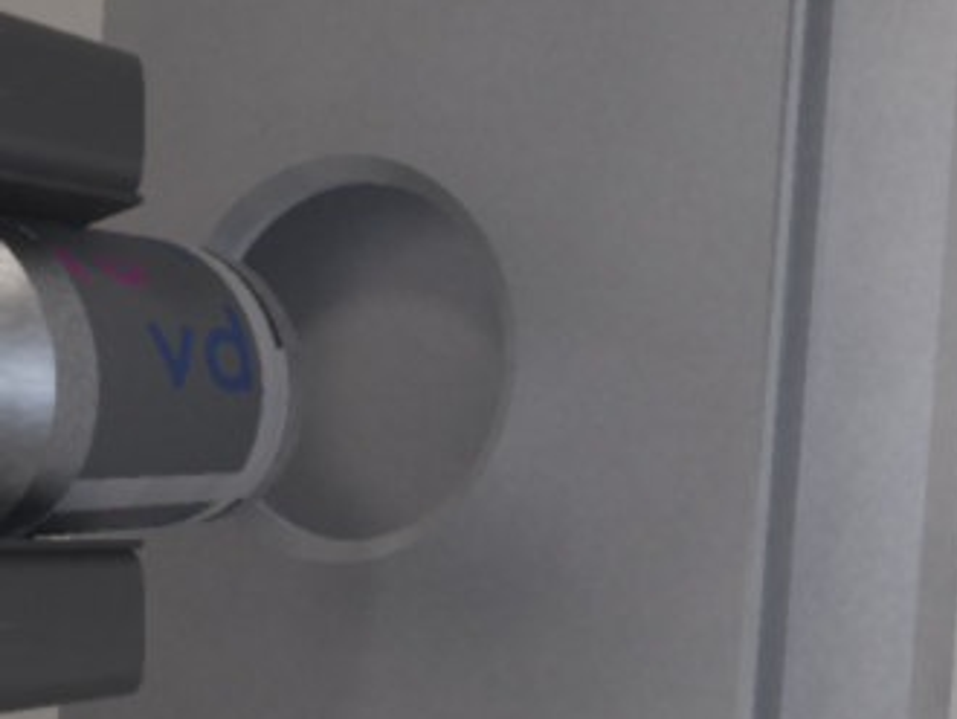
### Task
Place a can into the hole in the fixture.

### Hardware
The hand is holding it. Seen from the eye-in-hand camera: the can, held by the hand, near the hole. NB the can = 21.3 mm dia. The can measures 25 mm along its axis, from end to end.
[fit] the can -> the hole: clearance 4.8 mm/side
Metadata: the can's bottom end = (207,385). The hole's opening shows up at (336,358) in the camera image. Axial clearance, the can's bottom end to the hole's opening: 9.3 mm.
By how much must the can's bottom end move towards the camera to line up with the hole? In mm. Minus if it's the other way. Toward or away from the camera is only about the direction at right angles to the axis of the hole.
3.7
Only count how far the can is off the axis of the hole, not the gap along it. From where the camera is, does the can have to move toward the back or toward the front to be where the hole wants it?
front
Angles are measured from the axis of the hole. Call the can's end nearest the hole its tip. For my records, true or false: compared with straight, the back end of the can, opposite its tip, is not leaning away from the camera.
True
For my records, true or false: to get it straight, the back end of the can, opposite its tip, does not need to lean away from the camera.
False
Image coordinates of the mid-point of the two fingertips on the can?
(77,385)
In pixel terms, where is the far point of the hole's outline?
(190,334)
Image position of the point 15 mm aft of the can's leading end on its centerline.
(36,379)
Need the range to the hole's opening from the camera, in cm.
12.5 cm
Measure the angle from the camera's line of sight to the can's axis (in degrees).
43 deg
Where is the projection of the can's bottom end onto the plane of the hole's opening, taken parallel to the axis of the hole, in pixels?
(293,398)
